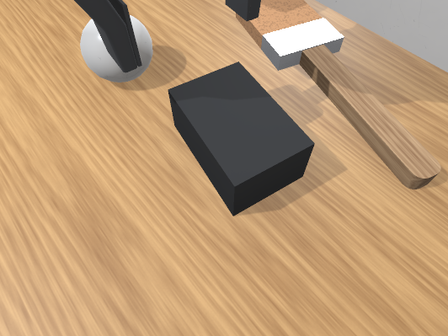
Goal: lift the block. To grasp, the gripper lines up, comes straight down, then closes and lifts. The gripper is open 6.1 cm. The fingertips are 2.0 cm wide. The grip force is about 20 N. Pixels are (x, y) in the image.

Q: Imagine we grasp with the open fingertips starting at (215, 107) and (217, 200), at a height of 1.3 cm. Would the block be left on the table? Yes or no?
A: Yes
